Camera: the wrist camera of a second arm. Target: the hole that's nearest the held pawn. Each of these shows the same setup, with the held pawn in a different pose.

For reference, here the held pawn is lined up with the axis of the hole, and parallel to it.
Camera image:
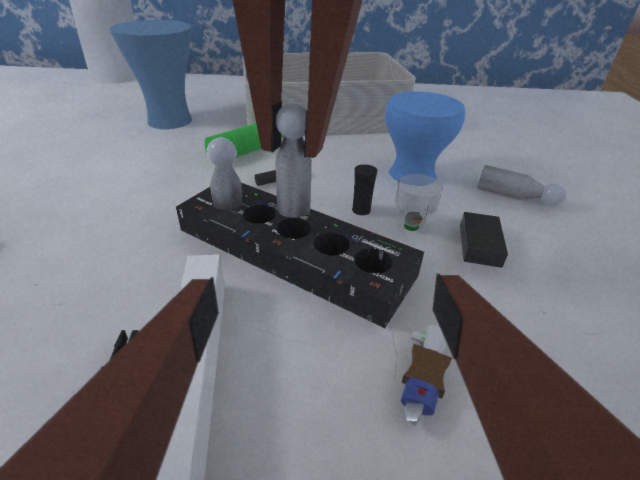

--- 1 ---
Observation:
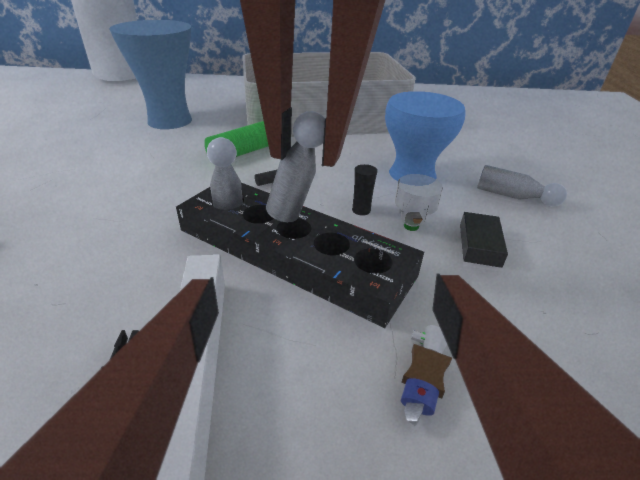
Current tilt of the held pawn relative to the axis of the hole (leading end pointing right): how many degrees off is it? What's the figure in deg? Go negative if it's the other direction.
-16
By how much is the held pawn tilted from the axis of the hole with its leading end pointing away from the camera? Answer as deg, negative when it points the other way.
5
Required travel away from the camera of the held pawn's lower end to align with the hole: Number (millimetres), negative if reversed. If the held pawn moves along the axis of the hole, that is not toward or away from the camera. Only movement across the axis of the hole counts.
5.7
